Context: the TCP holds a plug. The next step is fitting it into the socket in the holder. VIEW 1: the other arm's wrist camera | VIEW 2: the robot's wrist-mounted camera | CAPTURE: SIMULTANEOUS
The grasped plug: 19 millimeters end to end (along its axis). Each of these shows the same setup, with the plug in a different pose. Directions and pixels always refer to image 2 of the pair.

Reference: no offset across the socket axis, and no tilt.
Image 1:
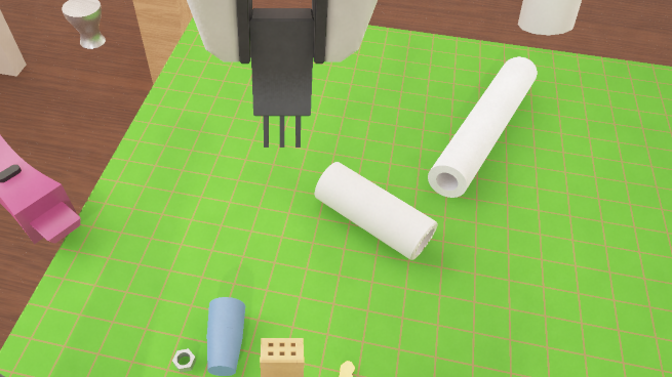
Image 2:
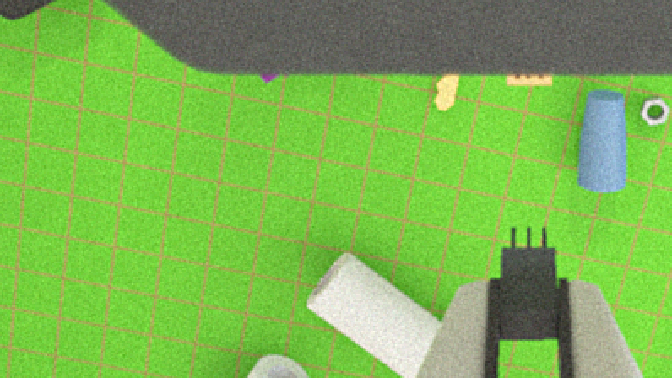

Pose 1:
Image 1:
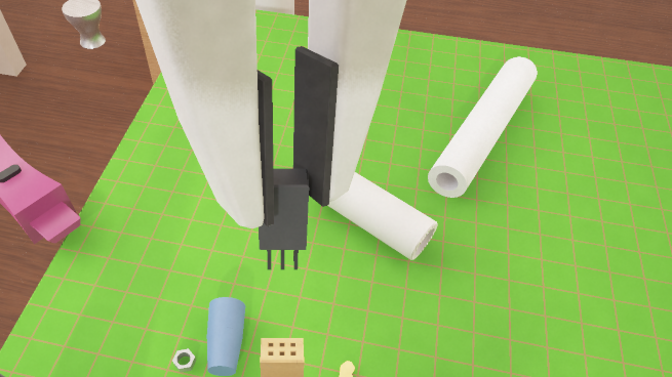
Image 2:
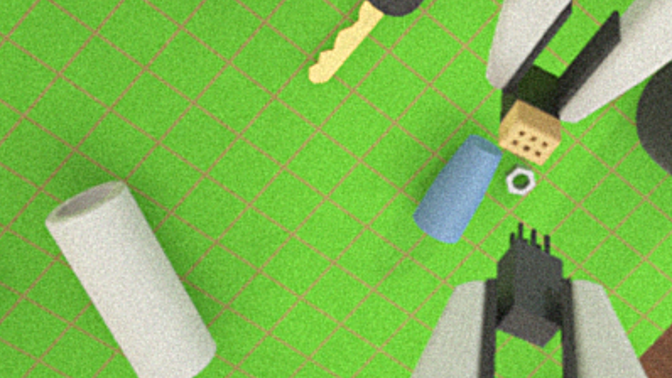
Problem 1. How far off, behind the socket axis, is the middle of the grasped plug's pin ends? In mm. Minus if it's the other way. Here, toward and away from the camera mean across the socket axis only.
-0.1
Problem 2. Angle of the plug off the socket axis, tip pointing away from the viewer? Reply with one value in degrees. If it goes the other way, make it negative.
0.1
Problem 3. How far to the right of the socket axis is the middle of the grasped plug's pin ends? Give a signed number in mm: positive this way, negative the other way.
0.0
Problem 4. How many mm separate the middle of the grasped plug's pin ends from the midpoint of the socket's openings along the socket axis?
24.9 mm

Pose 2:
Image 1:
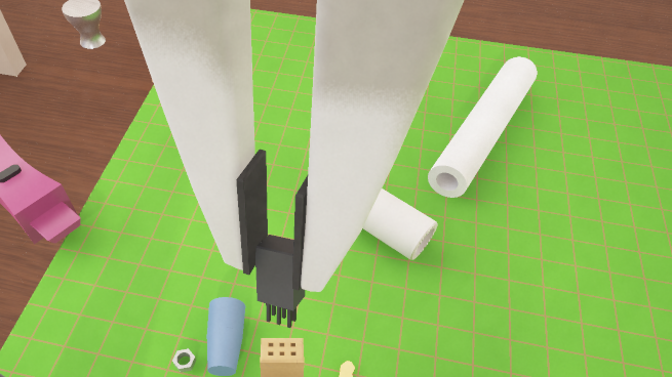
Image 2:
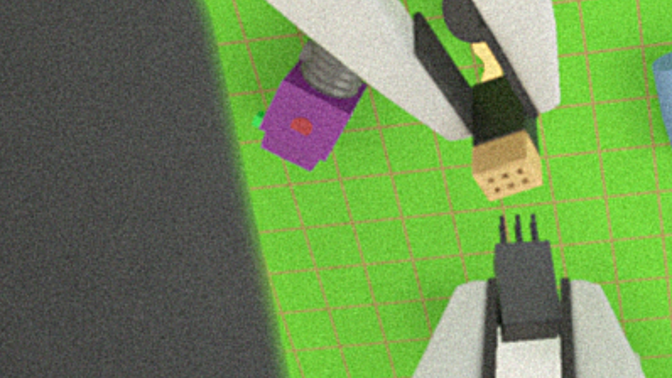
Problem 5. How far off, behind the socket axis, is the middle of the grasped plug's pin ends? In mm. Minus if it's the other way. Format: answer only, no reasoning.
2.5
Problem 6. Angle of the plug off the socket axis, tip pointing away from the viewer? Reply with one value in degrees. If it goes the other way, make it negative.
-8.3
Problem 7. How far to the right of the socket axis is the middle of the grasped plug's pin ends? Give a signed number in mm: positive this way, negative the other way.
1.1
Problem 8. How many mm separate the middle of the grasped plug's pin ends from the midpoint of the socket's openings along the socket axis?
6.3 mm

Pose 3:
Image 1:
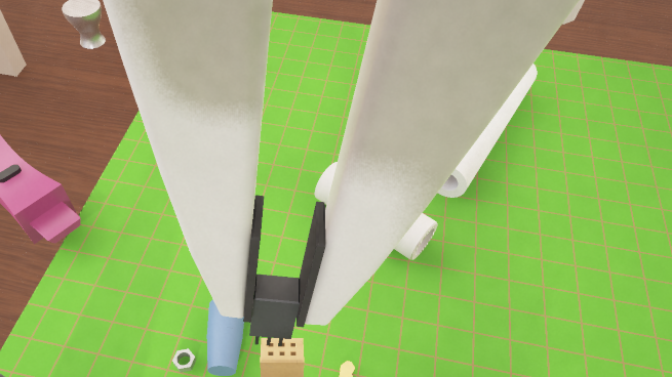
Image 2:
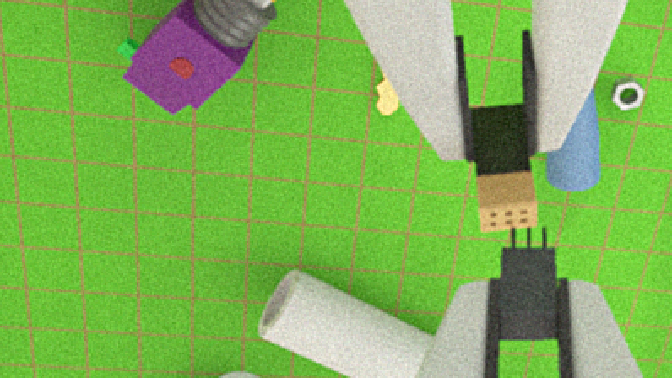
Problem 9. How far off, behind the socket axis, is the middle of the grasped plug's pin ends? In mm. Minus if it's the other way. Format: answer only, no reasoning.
-1.0
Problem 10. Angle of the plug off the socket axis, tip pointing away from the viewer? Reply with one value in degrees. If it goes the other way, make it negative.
12.3
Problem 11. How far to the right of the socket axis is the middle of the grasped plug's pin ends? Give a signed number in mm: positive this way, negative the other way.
3.0
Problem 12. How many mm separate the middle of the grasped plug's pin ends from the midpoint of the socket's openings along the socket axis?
4.5 mm

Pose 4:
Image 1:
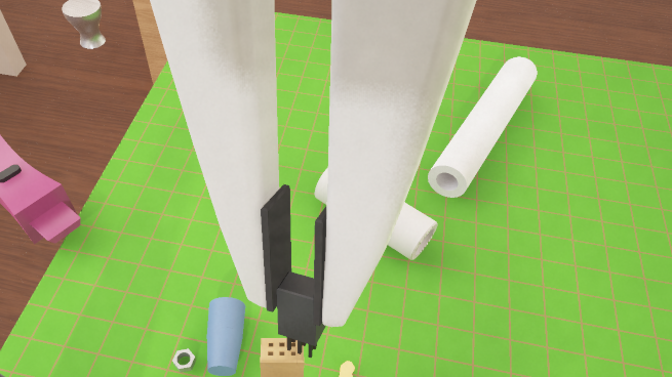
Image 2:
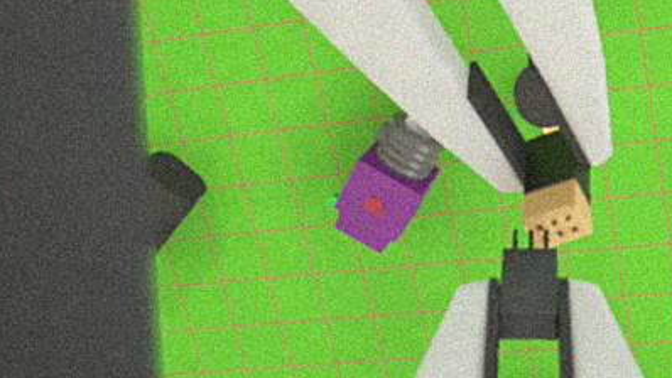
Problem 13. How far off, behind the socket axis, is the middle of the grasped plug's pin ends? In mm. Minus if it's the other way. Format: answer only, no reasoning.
1.6
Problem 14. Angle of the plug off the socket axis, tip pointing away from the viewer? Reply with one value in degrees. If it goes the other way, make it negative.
0.5
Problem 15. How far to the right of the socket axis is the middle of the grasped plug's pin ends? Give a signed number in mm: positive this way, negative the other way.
-4.2
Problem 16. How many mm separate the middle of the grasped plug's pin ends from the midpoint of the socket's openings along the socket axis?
0.5 mm

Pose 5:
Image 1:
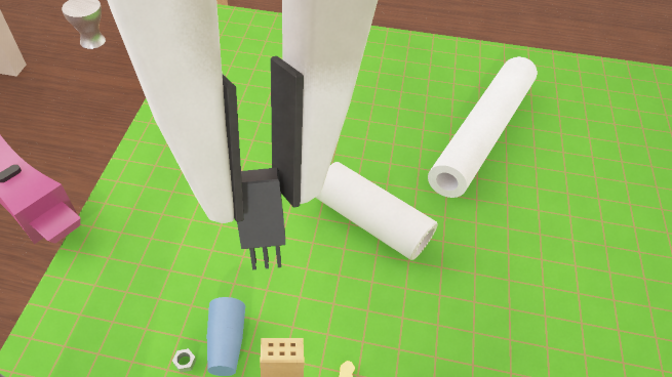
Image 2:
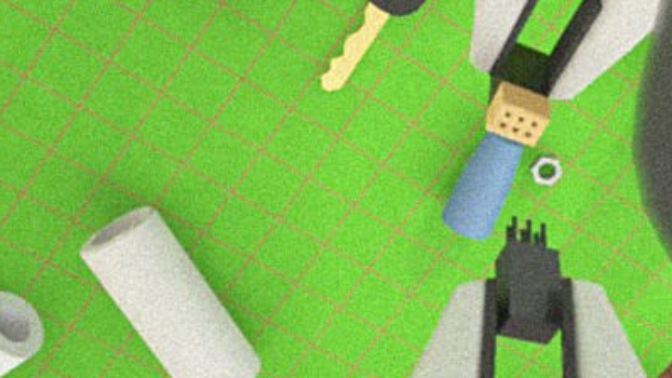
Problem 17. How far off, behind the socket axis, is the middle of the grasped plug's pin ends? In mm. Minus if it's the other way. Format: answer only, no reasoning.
4.2
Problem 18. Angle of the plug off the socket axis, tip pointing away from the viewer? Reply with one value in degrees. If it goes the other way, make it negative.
-8.8
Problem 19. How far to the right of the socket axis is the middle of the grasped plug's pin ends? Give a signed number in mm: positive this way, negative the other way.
1.5
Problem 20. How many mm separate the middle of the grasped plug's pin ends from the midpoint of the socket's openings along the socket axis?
22.2 mm
